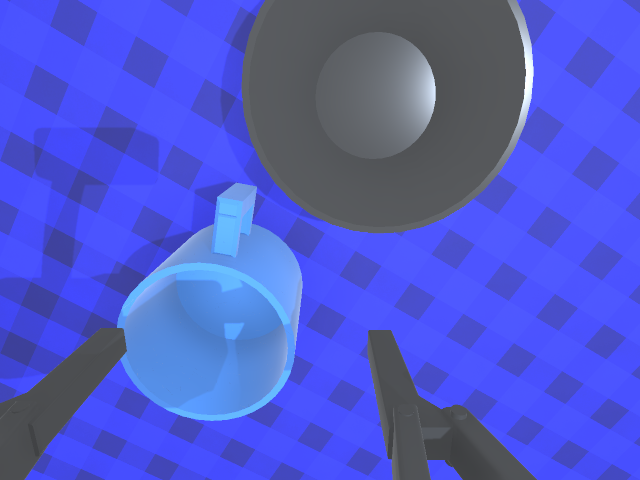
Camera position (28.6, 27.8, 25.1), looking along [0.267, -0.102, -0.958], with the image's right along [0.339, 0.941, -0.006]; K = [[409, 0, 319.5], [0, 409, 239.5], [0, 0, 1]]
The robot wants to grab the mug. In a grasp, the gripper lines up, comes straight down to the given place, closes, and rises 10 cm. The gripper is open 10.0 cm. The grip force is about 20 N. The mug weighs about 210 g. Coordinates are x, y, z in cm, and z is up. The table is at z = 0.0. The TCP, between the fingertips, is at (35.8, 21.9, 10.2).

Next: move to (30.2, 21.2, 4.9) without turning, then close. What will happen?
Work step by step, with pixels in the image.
Open fingertips: (110, 196) and (309, 197)
Their height above the table: 4.9 cm
Way in: clear.
The fingers overlap it by 1.7 cm from their tips.
Width at the pads: 1.2 cm
Once gripped, the pads press on it head-on.
Weight: about 210 g
Center of mass: (228, 296), 6.1 cm horizontally from the middle of where it's gripped
The pads can hold that.
Answer: It's held firmly, and lifts cleanly.

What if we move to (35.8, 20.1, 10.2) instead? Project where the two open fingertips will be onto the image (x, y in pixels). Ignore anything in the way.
(87, 352) and (327, 354)

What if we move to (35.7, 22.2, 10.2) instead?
(131, 336) and (374, 338)

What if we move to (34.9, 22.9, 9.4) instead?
(146, 305) and (383, 306)

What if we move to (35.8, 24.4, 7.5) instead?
(199, 294) and (413, 295)

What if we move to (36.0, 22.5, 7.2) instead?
(167, 308) and (374, 309)

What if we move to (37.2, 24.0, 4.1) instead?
(222, 294) and (401, 295)

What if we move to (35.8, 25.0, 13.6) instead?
(162, 366) and (470, 368)
